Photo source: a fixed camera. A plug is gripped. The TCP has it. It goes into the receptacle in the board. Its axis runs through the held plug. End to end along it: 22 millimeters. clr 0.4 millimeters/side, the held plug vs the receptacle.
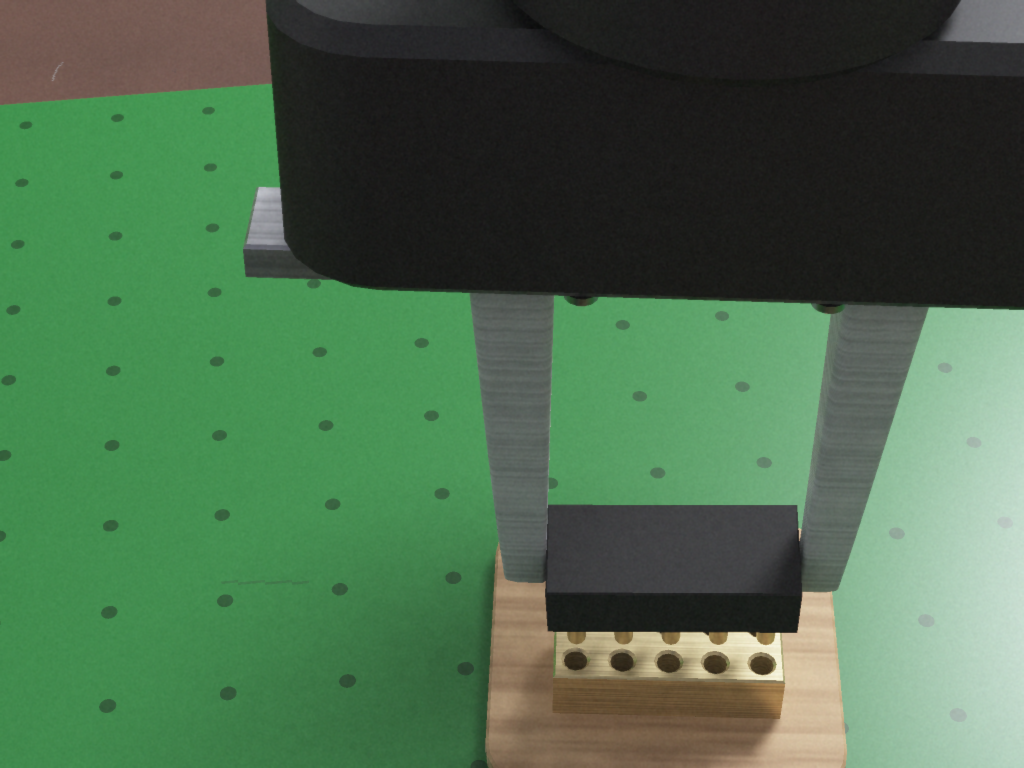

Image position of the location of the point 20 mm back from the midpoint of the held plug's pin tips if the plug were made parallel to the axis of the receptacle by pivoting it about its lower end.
[676, 539]

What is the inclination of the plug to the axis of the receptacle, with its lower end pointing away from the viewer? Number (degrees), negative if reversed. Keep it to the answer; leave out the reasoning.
9.8

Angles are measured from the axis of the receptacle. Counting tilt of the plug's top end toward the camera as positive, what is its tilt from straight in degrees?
9.8°

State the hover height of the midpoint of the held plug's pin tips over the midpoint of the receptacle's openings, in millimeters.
7 mm

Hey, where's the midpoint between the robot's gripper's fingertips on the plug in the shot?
[670, 577]

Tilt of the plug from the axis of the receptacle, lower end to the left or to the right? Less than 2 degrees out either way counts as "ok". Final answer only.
ok

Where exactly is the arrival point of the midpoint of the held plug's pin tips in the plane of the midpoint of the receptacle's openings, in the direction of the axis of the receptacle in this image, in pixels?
[668, 642]

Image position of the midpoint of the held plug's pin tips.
[670, 615]

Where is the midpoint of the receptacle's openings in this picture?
[668, 642]

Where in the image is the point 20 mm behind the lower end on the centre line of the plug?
[672, 556]

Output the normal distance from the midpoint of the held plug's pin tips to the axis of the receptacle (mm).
0 mm
